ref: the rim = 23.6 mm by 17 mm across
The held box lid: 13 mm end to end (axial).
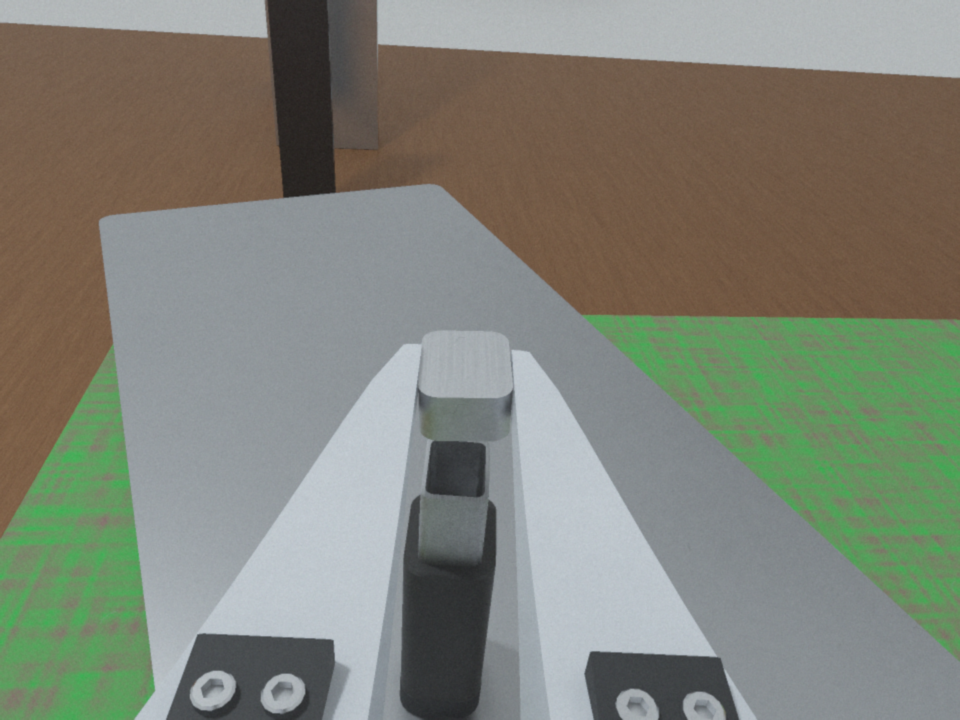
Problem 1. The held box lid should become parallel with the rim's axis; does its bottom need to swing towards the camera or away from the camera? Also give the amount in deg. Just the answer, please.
0°
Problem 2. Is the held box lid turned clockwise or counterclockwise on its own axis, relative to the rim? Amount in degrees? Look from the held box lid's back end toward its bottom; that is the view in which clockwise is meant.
3° counterclockwise
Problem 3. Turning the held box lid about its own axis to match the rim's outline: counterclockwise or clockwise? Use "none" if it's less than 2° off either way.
clockwise
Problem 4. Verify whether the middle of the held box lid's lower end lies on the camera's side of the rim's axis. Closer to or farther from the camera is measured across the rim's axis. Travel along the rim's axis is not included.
no
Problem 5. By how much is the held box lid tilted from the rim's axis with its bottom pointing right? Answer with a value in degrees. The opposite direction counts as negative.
+2
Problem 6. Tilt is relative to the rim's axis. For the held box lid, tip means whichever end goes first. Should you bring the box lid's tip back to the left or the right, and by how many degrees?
The left, 2°
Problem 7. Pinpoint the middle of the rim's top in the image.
(456, 467)
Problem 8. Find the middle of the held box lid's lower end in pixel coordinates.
(464, 405)
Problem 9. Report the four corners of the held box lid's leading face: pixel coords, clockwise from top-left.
(423, 371), (505, 373), (511, 442), (417, 441)
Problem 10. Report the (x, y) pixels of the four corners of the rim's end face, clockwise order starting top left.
(427, 435), (490, 440), (488, 502), (419, 497)
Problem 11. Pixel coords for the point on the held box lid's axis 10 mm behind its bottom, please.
(465, 371)
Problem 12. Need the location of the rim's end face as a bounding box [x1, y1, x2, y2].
[419, 435, 490, 502]
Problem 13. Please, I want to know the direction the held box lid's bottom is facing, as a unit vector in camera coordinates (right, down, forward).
[-0.03, 0.83, 0.56]
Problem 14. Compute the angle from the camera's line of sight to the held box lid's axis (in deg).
52
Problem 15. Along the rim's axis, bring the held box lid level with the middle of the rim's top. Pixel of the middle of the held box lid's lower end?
(460, 460)
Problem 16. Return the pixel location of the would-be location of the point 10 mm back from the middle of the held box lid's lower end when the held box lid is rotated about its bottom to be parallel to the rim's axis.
(467, 372)
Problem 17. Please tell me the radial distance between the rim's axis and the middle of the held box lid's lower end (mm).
2.9
